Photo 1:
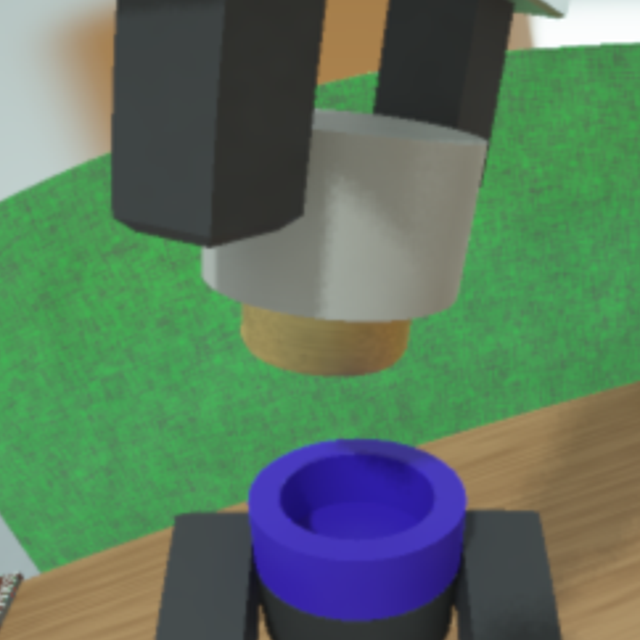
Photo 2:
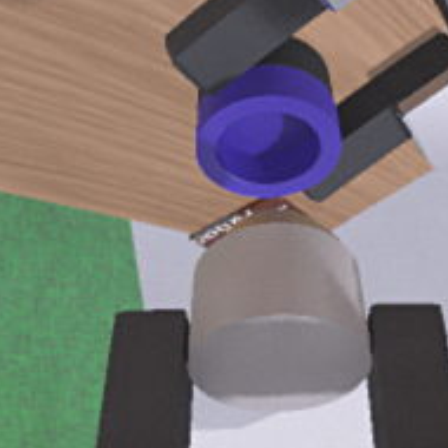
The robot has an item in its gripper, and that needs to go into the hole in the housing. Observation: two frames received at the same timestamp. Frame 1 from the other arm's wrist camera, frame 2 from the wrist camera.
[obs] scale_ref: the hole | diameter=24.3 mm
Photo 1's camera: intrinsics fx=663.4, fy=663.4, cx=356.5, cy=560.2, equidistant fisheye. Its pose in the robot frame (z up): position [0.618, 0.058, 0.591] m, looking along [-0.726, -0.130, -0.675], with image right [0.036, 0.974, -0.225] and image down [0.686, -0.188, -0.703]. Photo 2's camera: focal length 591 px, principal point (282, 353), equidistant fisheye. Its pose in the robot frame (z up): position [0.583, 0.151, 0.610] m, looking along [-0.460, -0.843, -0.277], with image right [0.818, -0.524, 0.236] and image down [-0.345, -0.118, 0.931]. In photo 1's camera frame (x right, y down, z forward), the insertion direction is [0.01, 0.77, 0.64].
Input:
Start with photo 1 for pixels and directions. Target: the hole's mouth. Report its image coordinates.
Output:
(357, 491)
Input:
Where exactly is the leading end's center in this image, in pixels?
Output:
(323, 341)
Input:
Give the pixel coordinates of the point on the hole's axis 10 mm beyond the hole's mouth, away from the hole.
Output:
(356, 435)
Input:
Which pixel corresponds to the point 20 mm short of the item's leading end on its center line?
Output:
(338, 205)
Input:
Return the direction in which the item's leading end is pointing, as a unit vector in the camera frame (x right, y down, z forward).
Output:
[-0.12, 0.73, 0.67]
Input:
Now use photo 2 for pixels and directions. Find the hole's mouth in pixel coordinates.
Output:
(268, 151)
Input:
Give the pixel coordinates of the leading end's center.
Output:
(275, 245)
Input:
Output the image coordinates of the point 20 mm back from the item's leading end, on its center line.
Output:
(278, 320)
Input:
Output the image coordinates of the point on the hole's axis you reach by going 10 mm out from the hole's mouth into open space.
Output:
(270, 182)
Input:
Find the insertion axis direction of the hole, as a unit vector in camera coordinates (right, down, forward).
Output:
[-0.06, -0.90, 0.43]
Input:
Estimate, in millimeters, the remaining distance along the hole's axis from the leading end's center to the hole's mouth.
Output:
23.9 mm
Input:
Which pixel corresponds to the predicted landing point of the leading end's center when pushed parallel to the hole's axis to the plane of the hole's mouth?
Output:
(270, 166)
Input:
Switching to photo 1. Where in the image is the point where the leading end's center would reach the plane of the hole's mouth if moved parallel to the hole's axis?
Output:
(328, 482)
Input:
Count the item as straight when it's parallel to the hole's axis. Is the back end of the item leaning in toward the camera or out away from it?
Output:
toward
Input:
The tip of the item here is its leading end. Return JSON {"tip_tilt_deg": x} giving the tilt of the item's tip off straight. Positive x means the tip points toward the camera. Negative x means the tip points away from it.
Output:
{"tip_tilt_deg": -3.2}
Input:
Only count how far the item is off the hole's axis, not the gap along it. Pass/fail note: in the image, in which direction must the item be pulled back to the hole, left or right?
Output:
Right
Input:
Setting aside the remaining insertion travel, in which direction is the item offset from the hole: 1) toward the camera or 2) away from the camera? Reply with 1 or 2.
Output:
2
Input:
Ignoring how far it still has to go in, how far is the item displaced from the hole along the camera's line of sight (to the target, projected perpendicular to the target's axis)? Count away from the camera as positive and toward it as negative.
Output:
+2.8 mm
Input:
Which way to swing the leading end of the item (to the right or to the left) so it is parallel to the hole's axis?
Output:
right
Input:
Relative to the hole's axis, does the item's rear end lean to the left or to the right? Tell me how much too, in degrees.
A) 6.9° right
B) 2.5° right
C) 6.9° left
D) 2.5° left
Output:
A
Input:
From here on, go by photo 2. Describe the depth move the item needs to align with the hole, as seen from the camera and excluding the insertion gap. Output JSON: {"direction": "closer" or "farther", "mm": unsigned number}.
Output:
{"direction": "closer", "mm": 5.3}
